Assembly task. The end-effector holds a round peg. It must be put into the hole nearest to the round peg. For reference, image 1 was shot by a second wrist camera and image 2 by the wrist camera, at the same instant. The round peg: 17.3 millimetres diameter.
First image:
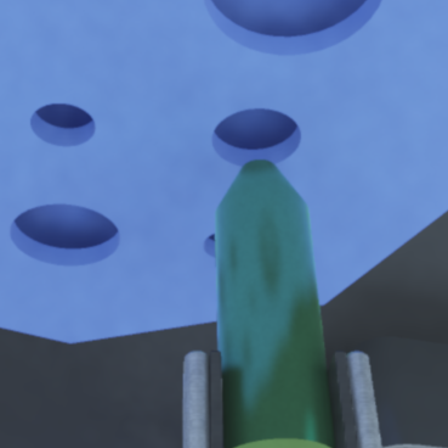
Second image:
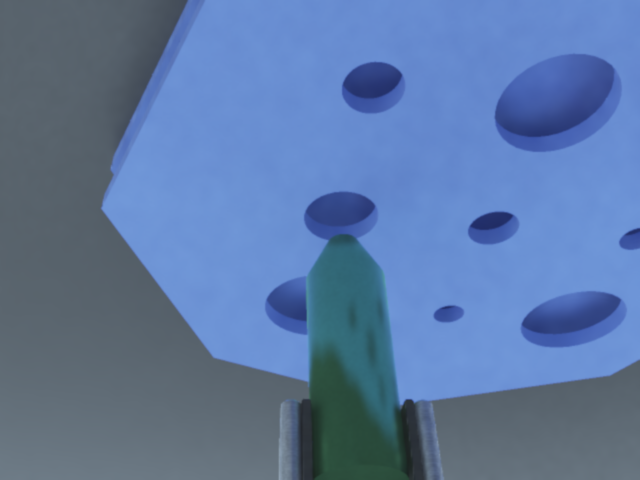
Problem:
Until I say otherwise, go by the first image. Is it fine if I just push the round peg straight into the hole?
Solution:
Yes. It's lined up and straight, so push it straight in.
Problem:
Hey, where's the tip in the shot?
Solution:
[258, 171]
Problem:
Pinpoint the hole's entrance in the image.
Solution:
[256, 139]
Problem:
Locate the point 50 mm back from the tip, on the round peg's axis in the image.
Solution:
[276, 427]
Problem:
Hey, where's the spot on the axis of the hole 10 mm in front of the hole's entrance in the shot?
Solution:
[259, 179]
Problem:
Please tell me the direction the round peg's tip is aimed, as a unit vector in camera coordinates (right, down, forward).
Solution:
[-0.03, -0.77, 0.64]
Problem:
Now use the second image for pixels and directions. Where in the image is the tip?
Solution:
[342, 244]
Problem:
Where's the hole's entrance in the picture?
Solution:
[341, 217]
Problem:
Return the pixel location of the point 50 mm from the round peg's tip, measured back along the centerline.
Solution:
[358, 456]
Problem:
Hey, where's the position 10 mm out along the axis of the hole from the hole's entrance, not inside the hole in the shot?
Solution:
[343, 250]
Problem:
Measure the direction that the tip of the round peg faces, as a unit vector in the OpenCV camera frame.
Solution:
[-0.03, -0.77, 0.64]
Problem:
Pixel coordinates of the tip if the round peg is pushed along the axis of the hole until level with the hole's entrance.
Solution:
[340, 217]
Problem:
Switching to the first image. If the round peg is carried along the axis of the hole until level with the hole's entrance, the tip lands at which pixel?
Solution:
[256, 139]
